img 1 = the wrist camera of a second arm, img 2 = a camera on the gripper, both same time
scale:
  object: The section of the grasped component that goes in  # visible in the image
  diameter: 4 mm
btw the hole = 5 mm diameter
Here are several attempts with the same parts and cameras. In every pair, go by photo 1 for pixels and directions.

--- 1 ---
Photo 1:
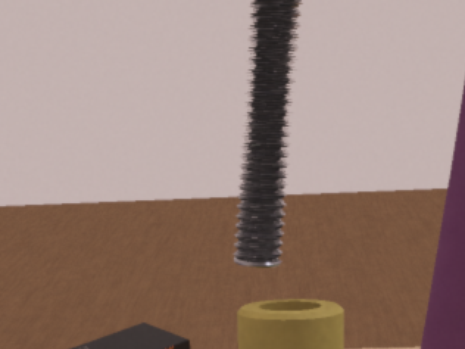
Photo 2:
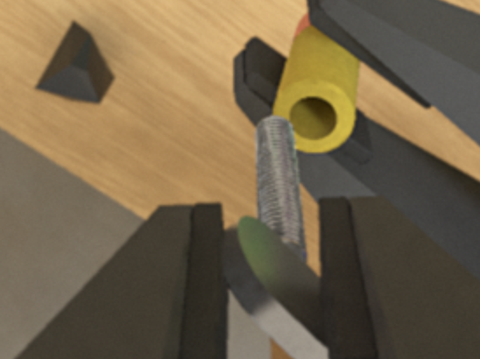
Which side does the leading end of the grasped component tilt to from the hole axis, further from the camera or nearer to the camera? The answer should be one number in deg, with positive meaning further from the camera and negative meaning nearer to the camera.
6
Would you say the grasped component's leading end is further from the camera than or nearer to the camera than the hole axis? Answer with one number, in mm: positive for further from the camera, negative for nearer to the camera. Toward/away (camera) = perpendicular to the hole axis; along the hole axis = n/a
3
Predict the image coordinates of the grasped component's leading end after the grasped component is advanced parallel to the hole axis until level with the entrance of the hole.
[258, 302]
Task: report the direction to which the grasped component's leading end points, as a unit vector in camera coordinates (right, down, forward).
[-0.06, 0.95, 0.31]

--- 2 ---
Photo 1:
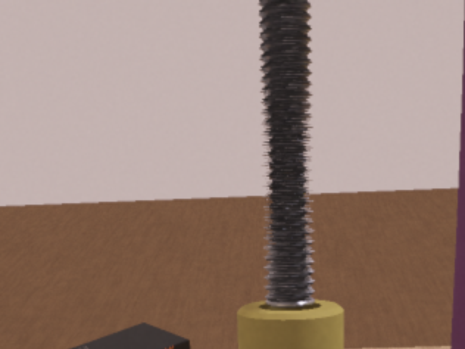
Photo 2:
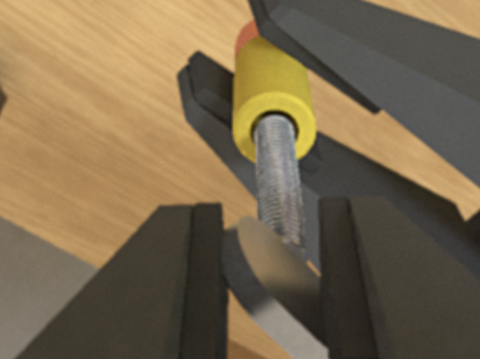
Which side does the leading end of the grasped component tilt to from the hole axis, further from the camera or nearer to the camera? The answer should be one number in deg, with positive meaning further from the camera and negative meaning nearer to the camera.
0
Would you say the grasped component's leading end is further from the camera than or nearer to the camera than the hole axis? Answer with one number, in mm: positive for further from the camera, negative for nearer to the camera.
0
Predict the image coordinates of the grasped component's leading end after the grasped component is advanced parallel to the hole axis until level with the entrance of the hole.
[290, 306]
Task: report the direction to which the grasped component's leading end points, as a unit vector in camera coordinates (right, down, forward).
[0.03, 0.98, 0.21]

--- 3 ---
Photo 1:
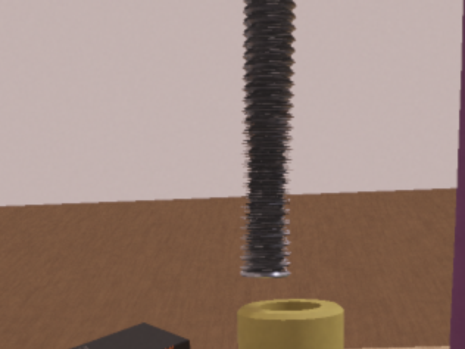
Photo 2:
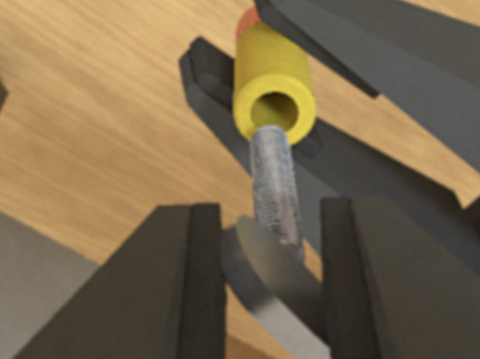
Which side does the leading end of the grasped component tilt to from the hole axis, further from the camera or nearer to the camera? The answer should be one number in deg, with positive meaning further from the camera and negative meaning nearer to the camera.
-1
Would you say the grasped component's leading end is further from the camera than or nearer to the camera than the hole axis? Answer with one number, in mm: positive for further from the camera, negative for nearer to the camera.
-1
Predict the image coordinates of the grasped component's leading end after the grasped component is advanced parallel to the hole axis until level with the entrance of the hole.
[265, 308]
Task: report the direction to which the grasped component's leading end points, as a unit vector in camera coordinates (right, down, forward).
[-0.01, 0.98, 0.19]

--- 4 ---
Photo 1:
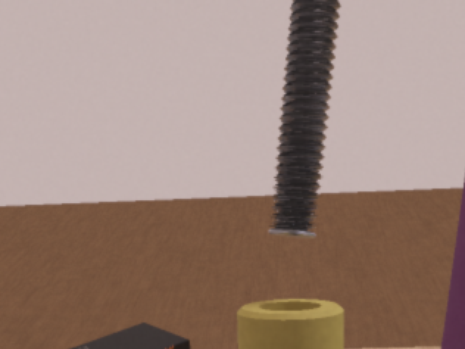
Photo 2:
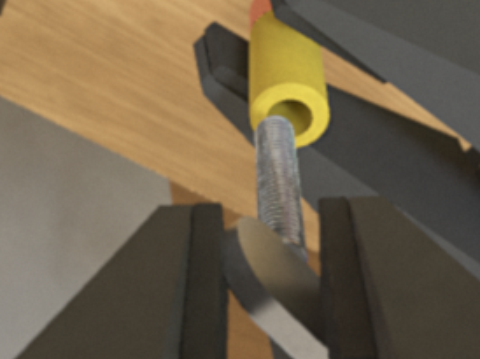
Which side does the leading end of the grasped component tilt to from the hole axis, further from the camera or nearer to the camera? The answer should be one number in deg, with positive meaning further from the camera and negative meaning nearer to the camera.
-6
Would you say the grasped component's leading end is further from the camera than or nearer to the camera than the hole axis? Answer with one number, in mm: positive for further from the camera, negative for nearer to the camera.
3
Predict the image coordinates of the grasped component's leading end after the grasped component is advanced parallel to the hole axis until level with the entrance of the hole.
[293, 301]
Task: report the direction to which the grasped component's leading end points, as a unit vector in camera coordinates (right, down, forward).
[-0.10, 0.99, 0.11]
